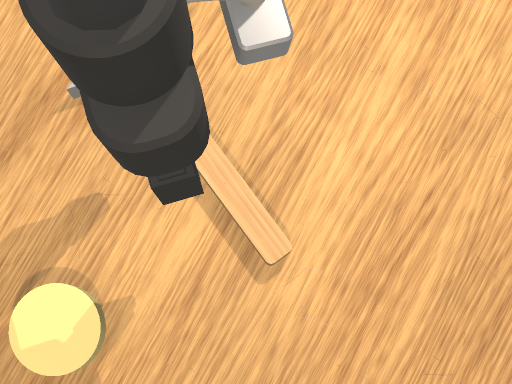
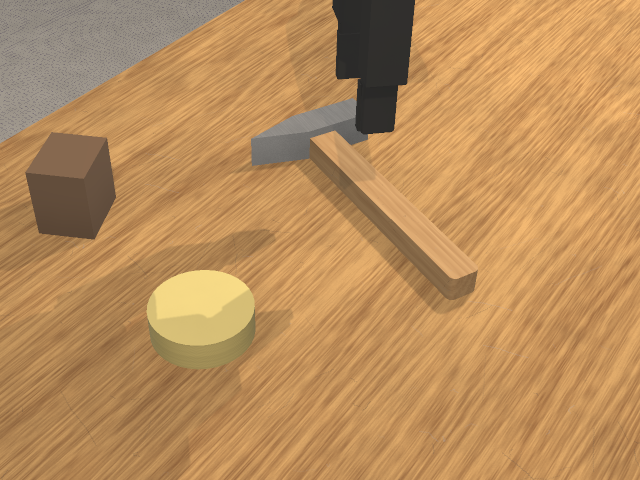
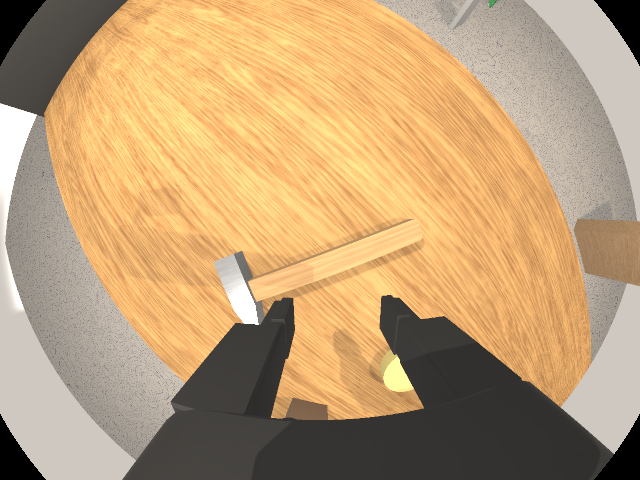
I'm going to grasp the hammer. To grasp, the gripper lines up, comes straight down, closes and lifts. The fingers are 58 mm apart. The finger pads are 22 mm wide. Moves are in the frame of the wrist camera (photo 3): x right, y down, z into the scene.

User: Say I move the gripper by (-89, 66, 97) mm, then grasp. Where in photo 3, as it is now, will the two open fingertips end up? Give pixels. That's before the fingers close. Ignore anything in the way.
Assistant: (232, 336) and (278, 339)

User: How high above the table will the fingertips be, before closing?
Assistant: 11 mm

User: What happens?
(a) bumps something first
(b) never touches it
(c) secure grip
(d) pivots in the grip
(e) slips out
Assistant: d
